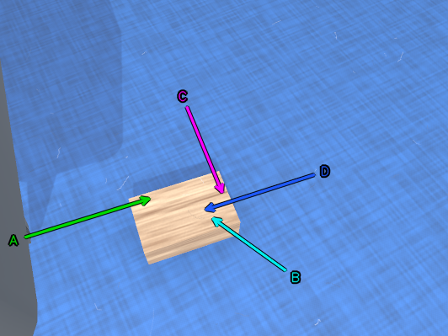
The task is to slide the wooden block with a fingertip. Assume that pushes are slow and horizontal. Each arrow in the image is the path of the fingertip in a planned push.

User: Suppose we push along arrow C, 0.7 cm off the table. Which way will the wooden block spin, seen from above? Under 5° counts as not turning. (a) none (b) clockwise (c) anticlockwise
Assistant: b
